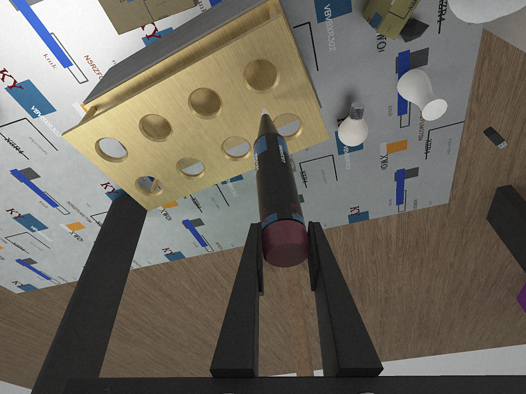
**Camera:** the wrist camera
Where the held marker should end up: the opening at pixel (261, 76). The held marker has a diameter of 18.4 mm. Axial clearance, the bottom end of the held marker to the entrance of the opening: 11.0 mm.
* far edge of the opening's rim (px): [262, 91]
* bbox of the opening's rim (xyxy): [245, 60, 277, 91]
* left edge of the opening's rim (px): [245, 78]
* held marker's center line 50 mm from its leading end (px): [271, 158]
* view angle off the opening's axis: 24°
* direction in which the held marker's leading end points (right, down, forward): [-0.08, -0.71, 0.70]
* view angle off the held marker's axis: 30°
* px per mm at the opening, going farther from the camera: 1.6
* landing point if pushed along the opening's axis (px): [263, 101]

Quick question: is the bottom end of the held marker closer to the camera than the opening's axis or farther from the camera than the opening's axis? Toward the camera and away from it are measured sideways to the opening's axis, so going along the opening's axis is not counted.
farther

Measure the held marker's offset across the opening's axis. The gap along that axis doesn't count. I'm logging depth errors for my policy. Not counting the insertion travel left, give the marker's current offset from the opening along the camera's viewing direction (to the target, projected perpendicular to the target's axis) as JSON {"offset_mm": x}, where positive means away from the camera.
{"offset_mm": 16.4}

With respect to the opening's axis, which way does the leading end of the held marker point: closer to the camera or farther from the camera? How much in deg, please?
0°
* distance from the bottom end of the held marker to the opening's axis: 0.0165 m
